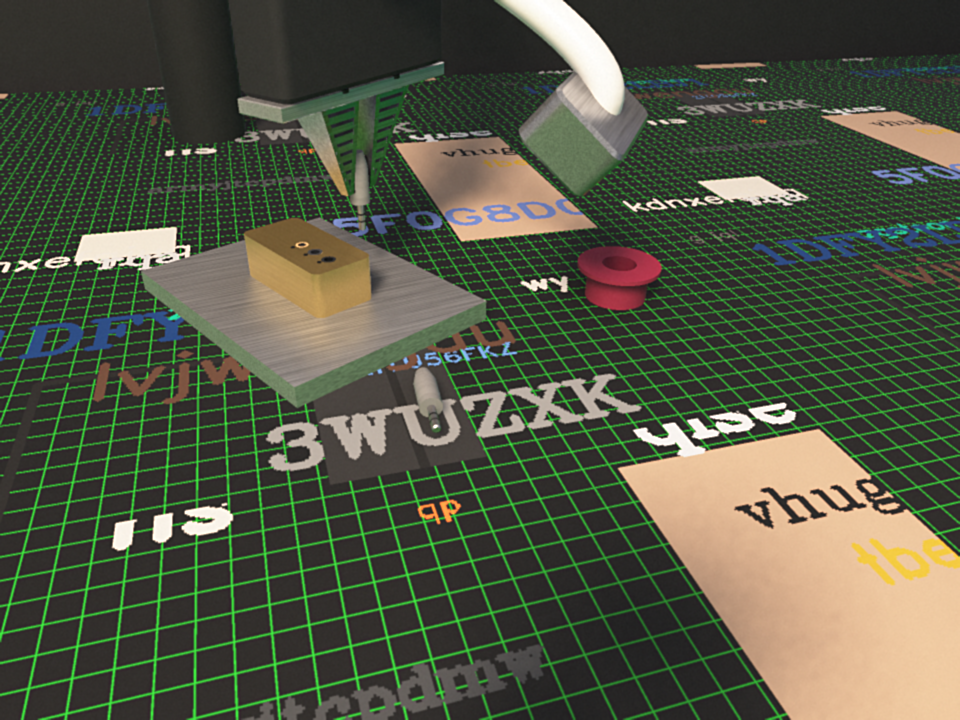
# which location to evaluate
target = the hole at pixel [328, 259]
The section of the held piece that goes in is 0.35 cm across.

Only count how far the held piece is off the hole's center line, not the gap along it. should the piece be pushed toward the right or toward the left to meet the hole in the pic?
toward the left

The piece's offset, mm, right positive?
17 mm

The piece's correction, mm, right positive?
-17 mm

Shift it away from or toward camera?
Toward

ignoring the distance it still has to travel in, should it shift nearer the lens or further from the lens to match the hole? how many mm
nearer the lens, 28 mm

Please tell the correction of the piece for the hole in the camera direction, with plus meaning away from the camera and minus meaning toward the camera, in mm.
-28 mm
